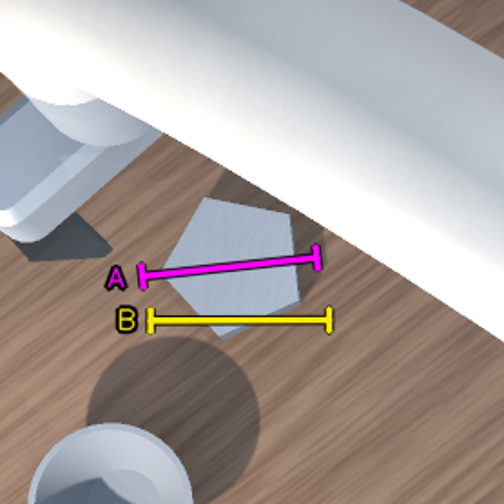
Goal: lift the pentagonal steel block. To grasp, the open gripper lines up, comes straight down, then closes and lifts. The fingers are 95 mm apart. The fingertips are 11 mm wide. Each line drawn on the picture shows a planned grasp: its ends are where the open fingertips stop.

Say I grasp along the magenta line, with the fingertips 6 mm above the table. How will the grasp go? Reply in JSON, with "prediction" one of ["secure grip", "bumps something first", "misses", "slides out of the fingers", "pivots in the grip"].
{"prediction": "secure grip"}
